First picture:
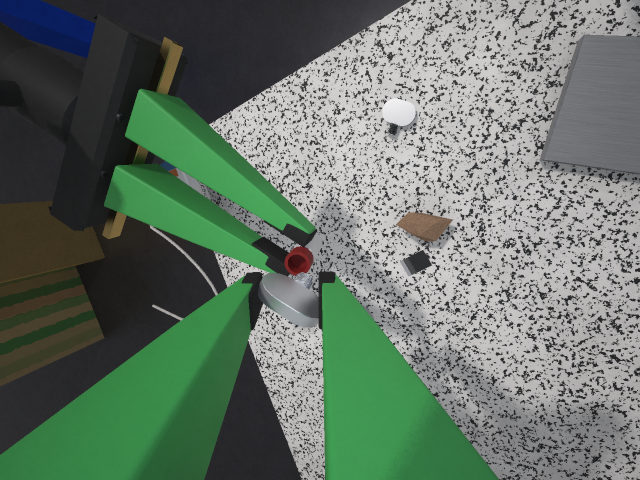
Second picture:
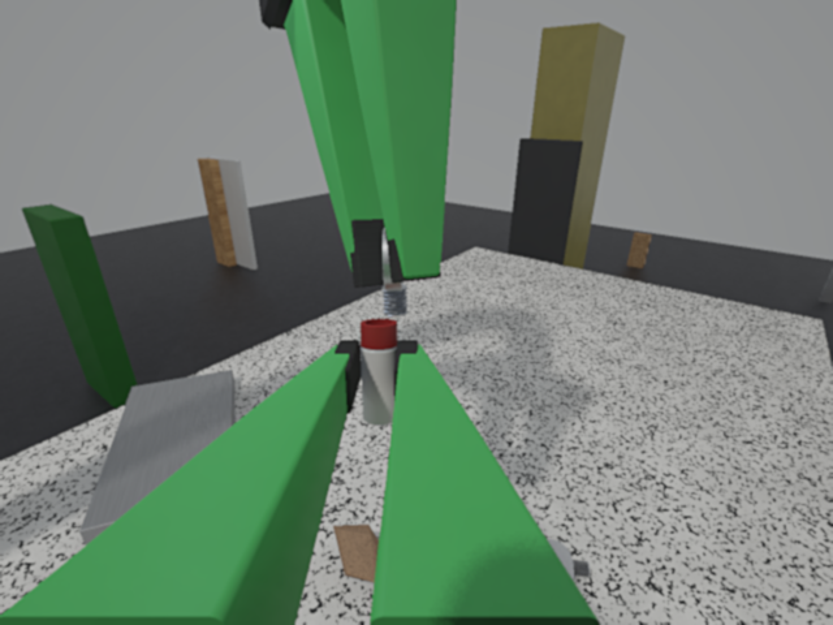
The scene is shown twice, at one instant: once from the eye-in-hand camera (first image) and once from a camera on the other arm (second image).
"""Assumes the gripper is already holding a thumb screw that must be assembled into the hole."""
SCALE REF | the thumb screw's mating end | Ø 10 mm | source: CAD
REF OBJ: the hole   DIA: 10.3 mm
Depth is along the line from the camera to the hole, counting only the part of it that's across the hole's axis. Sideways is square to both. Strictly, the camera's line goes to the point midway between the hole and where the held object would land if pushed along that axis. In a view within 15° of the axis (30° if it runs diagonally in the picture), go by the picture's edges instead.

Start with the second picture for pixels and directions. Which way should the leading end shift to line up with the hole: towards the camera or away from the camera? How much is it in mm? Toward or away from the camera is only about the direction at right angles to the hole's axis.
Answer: 6.9 mm towards
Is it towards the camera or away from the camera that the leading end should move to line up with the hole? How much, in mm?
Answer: 6.9 mm towards
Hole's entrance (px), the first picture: [297, 263]
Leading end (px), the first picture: [303, 280]
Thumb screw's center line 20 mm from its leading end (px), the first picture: [292, 297]
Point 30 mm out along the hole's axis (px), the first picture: [280, 288]
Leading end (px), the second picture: [395, 314]
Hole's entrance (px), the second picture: [378, 322]
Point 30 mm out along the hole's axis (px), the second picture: [377, 240]
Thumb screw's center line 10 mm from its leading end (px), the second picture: [394, 288]
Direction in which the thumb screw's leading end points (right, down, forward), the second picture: [0.01, 0.97, 0.25]
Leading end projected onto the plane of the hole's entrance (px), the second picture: [395, 317]
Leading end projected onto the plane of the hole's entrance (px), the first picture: [304, 279]
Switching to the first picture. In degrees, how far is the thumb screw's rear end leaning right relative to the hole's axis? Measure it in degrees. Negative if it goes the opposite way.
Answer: -2.1
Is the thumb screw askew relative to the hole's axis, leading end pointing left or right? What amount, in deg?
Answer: 2.1° right
